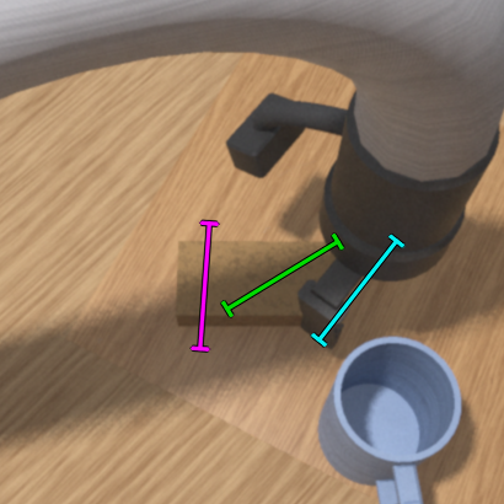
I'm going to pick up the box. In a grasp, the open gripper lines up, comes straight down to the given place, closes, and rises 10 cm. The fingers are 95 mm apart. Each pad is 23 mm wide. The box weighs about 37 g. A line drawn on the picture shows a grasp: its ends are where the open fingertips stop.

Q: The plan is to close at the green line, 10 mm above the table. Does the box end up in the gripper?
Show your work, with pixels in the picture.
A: Open fingertips: (227, 309) and (337, 241)
Way in: a finger hits the box at (217, 288).
Answer: No.
